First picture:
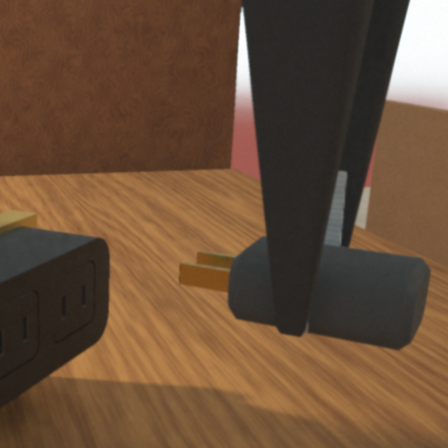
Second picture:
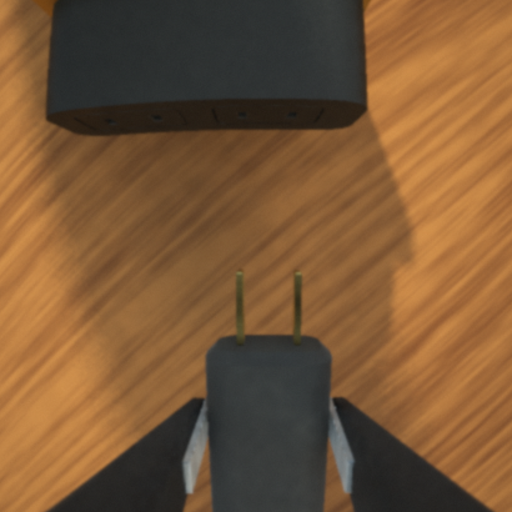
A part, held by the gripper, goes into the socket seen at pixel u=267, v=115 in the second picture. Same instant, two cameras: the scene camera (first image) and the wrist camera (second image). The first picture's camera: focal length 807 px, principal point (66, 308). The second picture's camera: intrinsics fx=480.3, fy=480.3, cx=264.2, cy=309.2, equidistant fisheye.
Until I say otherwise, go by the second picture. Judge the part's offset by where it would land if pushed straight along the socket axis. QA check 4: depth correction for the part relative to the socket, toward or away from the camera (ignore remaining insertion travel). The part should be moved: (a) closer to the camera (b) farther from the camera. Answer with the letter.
b
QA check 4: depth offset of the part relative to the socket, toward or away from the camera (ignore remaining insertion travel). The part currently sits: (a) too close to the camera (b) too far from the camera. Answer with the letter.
a
